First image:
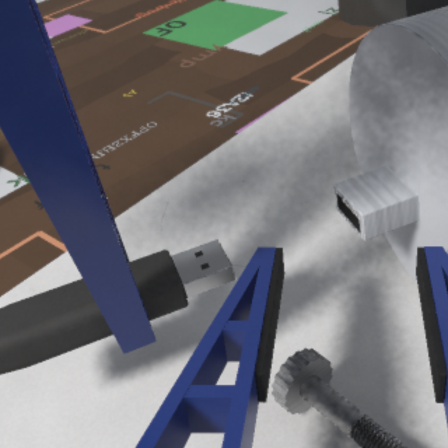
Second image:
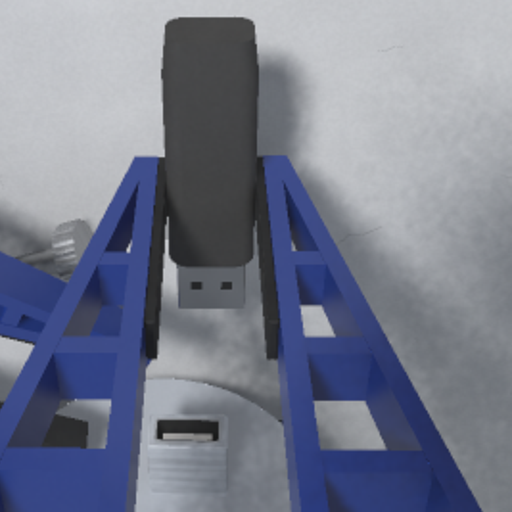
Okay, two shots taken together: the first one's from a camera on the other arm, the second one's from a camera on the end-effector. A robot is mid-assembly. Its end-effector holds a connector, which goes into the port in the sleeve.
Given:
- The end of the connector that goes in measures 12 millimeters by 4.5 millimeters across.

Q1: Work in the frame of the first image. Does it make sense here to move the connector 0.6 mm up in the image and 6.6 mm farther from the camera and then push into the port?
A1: Not yet. That move goes the wrong way. Shift the connector 0.6 mm up in the image and 6.6 mm closer to the camera. Then slide it straight in.
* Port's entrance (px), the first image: x=348, y=212
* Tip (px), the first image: x=227, y=259
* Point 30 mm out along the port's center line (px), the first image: x=230, y=255
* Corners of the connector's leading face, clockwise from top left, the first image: x=217, y=238, x=232, y=265, x=236, y=280, x=221, y=252
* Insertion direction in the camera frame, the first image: [0.90, -0.33, 0.27]
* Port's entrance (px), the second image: x=187, y=430
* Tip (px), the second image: x=211, y=300
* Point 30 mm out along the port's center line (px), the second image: x=184, y=319
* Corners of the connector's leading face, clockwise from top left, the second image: x=178, y=292, x=244, y=292, x=245, y=309, x=178, y=309
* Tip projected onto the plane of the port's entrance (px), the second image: x=212, y=411
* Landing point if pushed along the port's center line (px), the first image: x=341, y=217
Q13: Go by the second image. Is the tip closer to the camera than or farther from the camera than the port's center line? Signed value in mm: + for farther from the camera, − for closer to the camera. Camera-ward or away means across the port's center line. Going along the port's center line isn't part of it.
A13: 4.3
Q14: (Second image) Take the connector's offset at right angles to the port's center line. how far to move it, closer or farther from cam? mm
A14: closer, 4.3 mm
